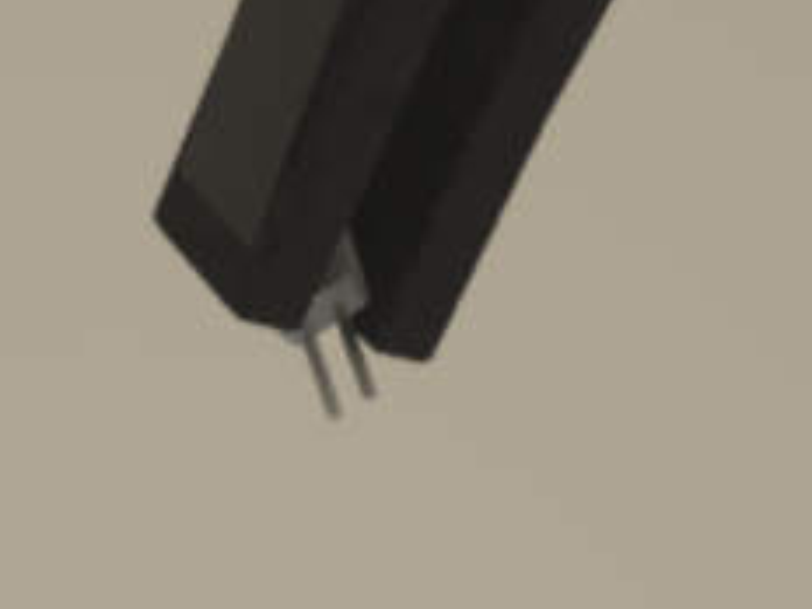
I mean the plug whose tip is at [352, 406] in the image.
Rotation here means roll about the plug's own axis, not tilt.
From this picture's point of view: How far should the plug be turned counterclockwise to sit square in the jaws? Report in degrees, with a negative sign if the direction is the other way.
26
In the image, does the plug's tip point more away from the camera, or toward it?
toward
